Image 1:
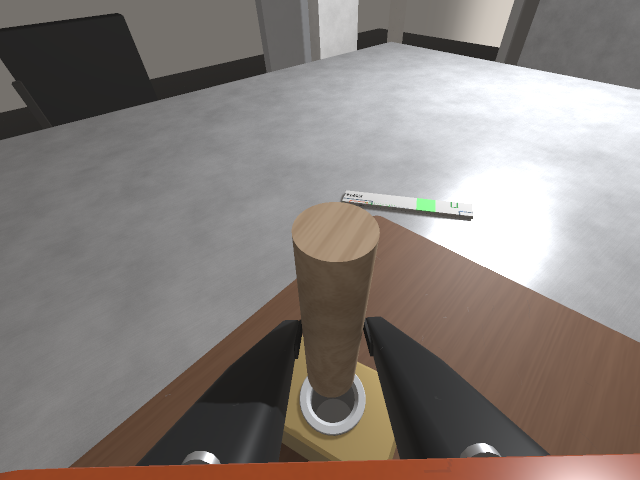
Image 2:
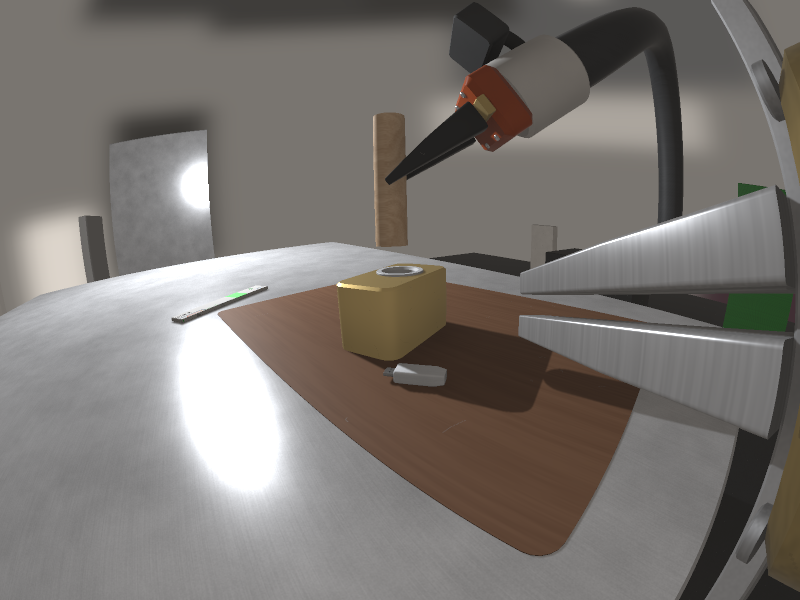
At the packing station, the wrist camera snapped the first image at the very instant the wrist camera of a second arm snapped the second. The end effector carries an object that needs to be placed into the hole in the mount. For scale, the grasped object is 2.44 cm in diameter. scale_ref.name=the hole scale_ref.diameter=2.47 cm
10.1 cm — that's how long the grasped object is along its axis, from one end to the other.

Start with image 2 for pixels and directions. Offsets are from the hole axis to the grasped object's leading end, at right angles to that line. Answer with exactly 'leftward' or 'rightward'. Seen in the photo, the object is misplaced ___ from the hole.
leftward

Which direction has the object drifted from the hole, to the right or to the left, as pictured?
It has drifted to the left.

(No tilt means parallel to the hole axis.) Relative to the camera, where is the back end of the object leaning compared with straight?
Away from the camera

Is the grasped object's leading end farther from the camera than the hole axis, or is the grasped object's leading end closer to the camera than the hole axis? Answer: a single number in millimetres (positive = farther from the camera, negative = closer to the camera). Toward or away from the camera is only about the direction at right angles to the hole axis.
0

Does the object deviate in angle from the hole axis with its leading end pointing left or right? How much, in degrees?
1 degree left
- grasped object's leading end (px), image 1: (330, 372)
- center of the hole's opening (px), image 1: (332, 396)
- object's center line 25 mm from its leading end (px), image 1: (331, 350)
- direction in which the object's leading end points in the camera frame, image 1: [0.01, 0.71, 0.71]
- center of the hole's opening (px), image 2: (399, 269)
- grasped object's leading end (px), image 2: (391, 245)
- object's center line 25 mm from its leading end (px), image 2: (390, 212)
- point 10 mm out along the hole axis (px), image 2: (399, 257)
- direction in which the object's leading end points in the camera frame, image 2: [0.02, 0.97, 0.24]
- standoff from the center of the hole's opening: 19 mm
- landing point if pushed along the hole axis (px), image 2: (392, 270)
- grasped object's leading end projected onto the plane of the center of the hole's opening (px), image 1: (331, 386)

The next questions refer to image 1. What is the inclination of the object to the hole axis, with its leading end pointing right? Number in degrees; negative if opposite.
-2

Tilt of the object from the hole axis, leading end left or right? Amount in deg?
2 degrees left

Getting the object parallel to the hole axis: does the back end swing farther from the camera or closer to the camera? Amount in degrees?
1 degree farther

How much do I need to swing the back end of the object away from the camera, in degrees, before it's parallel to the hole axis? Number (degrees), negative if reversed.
1
